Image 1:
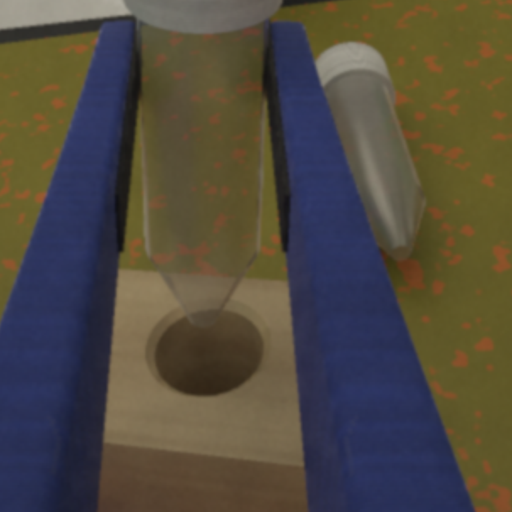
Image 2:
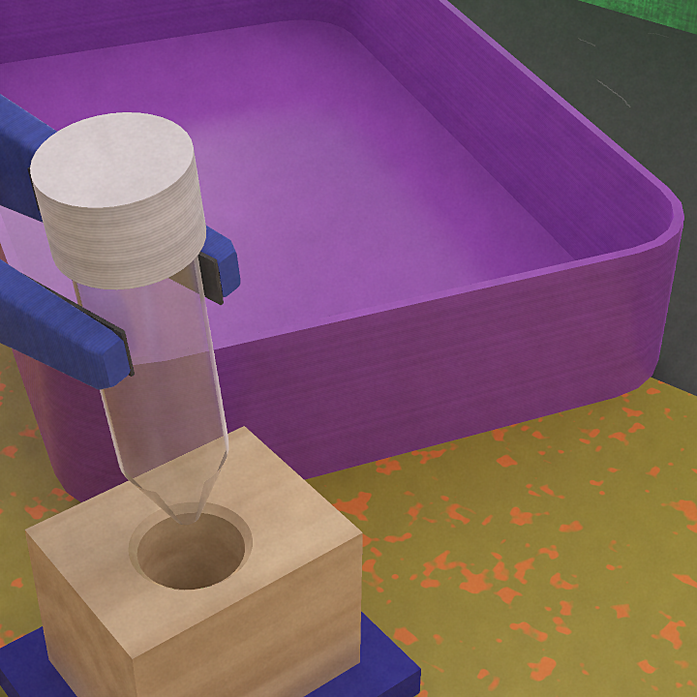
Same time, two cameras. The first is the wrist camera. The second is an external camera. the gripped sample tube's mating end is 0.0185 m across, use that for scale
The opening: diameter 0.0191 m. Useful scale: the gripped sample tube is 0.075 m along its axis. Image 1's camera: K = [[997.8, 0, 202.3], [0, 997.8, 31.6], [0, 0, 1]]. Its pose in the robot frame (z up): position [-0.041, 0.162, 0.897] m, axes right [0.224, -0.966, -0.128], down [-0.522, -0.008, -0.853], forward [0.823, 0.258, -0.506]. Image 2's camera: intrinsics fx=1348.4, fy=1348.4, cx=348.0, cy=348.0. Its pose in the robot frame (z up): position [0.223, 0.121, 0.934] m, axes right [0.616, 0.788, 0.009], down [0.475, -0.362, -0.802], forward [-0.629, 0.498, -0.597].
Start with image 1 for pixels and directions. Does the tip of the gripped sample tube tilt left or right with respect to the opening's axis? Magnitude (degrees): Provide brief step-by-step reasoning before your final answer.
Tip at (202, 317)
50 mm back along its center line: (202, 63)
If it were straight, that would be at (157, 69)
The difference has a component of 45.3 px right
At about 6.97 px/mm, that's 45.3 / 6.97 = 6.5 mm
Its back end leans asin(6.5 / 50) = 7° that way, so its tip points left
So: Left, 7°
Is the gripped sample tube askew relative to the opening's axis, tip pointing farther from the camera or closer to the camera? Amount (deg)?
0°
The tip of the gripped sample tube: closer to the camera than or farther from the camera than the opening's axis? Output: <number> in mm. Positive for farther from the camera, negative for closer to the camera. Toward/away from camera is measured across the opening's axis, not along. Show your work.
Image 1: tip at (202, 317), opening at (207, 345)
Image 2: tip at (187, 514), opening at (190, 544)
Let g be the gap along the axis, d the offset away from image 1's camera, and s the offset to the right in image 1
s ≈ 0.0 mm
In image 1 it looks 4.5 mm out along the axis: 0.67 g + 0.74 d = 4.5
In image 2 it looks 5.1 mm out along the axis: 0.71 g - 0.45 d - 0.54 s = 5.1
Solving: g = 7.0 mm, d = -0.3 mm
So: -0.3
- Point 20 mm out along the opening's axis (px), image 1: (192, 259)
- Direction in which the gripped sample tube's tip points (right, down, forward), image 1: [0.00, 0.87, 0.49]
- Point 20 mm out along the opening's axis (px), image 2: (183, 459)
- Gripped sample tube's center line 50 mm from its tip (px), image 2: (141, 297)
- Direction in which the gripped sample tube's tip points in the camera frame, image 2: [0.05, 0.73, 0.68]
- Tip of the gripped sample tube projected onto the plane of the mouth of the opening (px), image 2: (189, 543)
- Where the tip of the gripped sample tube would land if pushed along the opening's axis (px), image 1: (207, 346)
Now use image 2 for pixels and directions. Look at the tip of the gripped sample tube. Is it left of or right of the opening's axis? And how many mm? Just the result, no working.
Left, 0.2 mm
